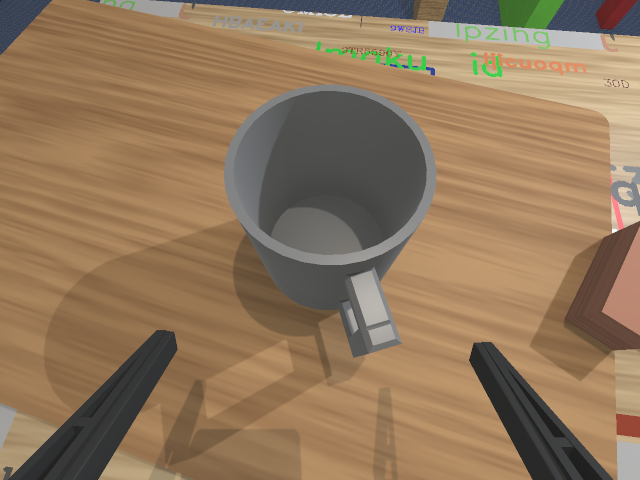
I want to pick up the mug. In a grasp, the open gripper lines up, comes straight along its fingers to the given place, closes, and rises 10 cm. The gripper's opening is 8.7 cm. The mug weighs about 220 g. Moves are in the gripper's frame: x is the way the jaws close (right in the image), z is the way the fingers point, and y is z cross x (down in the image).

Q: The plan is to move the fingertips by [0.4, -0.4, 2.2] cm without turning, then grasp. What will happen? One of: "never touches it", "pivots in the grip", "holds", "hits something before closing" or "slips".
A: holds

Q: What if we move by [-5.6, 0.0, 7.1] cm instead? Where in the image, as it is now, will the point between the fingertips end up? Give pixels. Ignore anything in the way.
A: [214, 242]

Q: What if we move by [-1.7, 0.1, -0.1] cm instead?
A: [264, 350]
